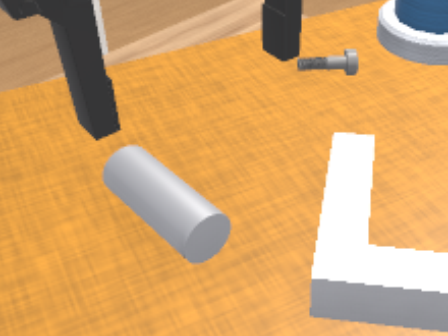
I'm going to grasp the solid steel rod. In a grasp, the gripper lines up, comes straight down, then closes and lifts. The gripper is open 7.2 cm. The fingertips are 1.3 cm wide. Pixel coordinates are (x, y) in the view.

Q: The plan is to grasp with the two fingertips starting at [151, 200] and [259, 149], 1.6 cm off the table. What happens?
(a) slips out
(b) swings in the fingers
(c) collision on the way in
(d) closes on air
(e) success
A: c
